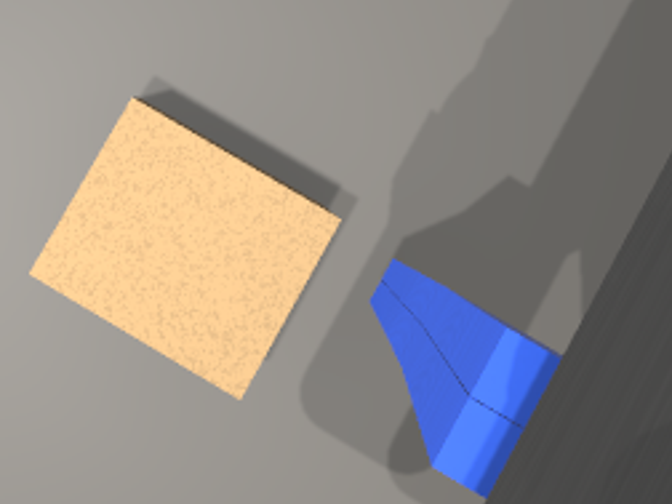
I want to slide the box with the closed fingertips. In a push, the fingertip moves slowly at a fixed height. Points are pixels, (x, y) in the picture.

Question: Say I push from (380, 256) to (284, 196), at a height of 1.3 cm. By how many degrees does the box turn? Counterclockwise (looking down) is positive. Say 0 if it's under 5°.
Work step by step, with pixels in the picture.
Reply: In the picture, it goes mostly left.
The center of mass is at (185, 236).
The push's line passes above the center of mass.
Pushing left, above the center of mass, turns it counterclockwise.
Answer: 16
